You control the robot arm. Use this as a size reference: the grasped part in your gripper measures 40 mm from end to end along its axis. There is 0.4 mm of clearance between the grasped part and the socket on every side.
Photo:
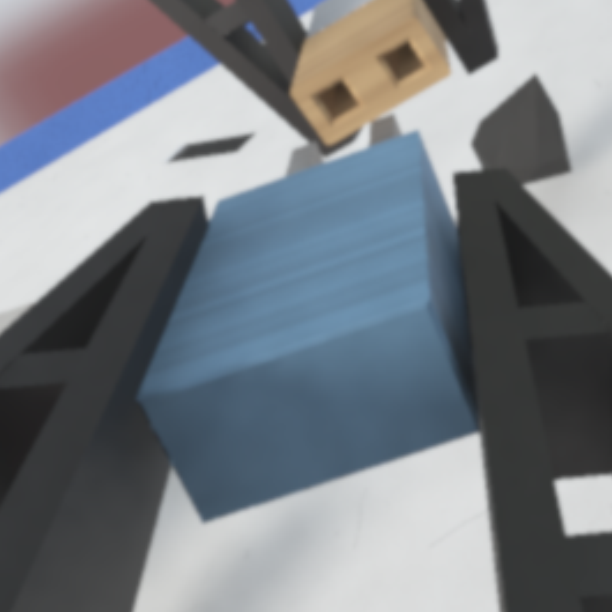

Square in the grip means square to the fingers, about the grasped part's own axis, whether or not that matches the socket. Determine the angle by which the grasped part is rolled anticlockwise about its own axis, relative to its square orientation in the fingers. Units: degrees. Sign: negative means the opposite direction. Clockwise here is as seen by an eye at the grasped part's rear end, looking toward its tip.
14.9
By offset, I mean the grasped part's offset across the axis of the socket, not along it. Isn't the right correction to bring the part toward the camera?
Yes
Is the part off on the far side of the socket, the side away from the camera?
Yes
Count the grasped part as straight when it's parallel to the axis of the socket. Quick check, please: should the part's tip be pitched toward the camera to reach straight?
Yes
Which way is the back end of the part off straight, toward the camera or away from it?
Toward the camera, by 3.0°.
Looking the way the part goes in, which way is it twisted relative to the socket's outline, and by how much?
Clockwise, 11.5°
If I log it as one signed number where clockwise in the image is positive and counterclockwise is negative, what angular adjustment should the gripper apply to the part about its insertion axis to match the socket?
-11.5°
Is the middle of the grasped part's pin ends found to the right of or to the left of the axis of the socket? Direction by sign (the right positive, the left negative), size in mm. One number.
-1.7
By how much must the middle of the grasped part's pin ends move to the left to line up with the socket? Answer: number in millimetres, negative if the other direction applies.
-1.7
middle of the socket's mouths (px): (370, 82)
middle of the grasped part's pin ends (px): (347, 142)
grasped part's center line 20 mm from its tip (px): (334, 243)
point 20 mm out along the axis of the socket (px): (364, 171)
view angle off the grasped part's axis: 22.2°
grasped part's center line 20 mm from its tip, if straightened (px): (334, 255)
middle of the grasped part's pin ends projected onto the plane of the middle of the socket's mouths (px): (351, 109)
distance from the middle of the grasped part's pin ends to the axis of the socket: 3.6 mm
